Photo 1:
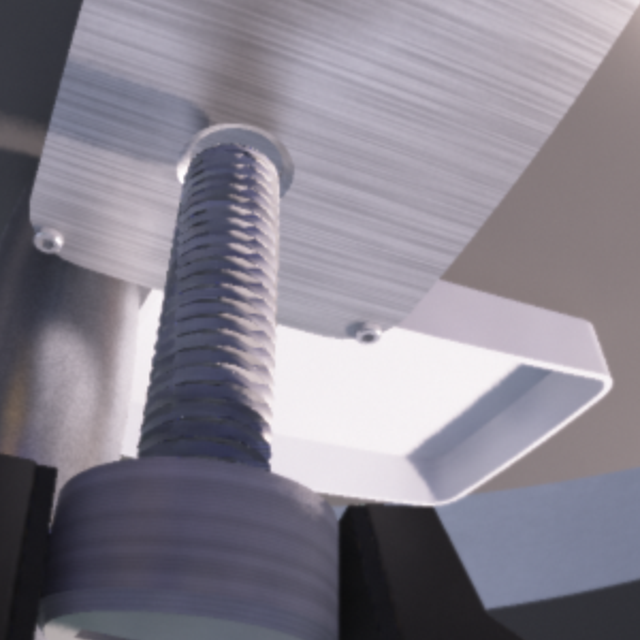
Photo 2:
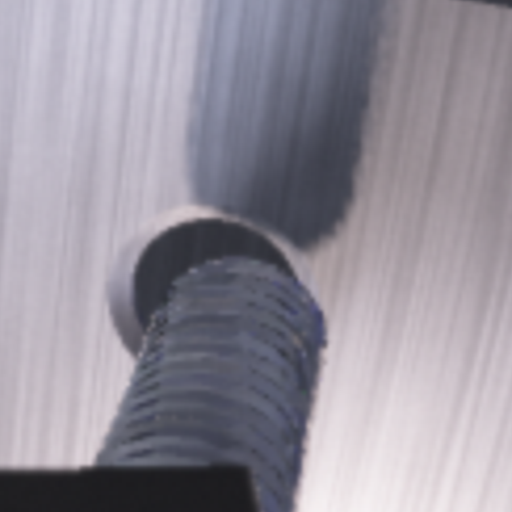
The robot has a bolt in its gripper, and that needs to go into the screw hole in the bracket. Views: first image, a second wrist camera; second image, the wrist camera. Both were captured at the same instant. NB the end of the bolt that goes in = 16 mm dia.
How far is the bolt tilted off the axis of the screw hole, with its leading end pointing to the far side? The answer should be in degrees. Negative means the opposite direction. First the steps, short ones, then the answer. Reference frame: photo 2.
If it were straight, the bolt would be seen about 29° from end-on
It's seen about 29° from end-on
Its back end leans 29 - 29 = 0°
Answer: 0

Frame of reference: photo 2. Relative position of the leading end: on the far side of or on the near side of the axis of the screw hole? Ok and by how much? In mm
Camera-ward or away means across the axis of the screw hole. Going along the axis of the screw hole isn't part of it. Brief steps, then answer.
Photo 2: leading end at (240, 333), screw hole at (212, 304)
Photo 1: leading end at (231, 179), screw hole at (235, 170)
Let g be the gap along the axis, d the offset away from photo 2's camera, and s the offset to the right in photo 2
s ≈ 3.4 mm
In photo 2 it looks 1.4 mm out along the axis: 0.48 g + 0.88 d - 0.02 s = 1.4
In photo 1 it looks -0.4 mm across the axis (right is positive): 0.88 d + 0.47 s = -0.4
Solving: g = 7.2 mm, d = -2.3 mm
Answer: near side, 2.3 mm
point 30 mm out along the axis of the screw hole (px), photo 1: (221, 301)
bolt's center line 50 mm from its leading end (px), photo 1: (205, 440)
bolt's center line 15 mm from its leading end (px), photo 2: (216, 418)
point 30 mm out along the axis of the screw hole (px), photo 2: (136, 473)
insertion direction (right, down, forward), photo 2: [0.26, -0.26, 0.93]
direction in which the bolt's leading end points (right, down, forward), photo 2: [0.21, -0.26, 0.94]
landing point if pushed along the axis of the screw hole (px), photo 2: (254, 298)
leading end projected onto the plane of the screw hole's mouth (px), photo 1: (234, 152)
